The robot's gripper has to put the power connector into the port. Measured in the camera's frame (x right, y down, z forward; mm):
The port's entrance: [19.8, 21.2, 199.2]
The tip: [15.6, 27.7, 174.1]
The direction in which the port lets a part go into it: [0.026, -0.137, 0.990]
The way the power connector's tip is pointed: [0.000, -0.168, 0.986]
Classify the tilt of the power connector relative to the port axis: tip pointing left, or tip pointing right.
left
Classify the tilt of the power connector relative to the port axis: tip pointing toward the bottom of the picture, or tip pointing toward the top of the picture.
up
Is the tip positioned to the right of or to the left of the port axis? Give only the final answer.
left
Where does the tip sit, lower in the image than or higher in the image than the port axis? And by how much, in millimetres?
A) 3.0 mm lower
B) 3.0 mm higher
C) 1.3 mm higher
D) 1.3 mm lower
A
